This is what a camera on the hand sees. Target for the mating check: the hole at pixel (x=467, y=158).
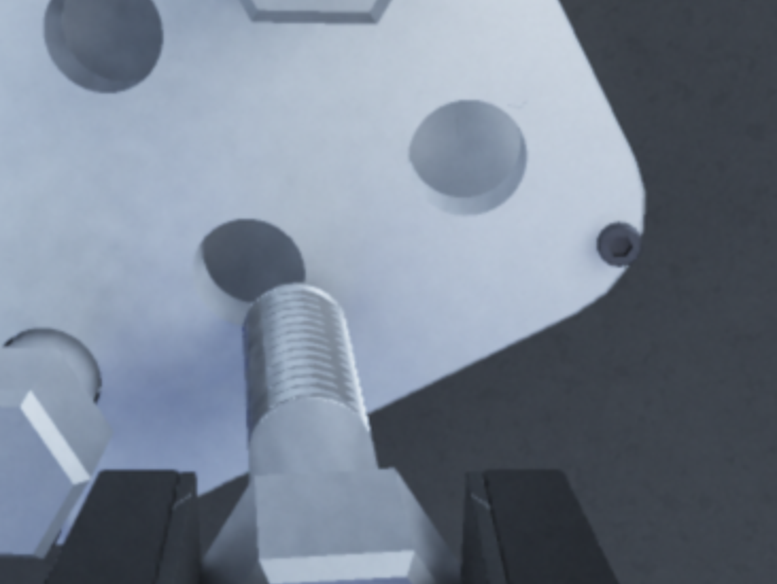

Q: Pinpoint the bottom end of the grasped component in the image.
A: (294, 328)
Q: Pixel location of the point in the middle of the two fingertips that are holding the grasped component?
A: (331, 582)
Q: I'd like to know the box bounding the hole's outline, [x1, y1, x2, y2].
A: [408, 99, 527, 215]
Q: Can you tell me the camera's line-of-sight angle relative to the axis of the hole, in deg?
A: 14
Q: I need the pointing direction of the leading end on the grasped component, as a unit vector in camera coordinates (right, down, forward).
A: [-0.08, -0.42, 0.90]
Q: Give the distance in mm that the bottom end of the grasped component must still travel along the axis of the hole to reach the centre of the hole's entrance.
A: Can't tell exactly when looking along the axis: roughly 0 to 5 mm. A look from the side would settle it.
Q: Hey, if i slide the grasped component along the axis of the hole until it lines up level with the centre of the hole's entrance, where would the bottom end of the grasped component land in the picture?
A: (295, 322)
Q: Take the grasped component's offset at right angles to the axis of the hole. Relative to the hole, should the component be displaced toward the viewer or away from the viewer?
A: Toward the viewer
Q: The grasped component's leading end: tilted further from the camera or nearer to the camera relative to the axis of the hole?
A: nearer
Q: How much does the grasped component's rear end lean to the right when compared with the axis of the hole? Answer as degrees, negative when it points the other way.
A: 8
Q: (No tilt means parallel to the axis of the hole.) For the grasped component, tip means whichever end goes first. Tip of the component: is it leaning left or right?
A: Left.
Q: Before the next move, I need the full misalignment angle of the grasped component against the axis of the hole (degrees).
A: 9
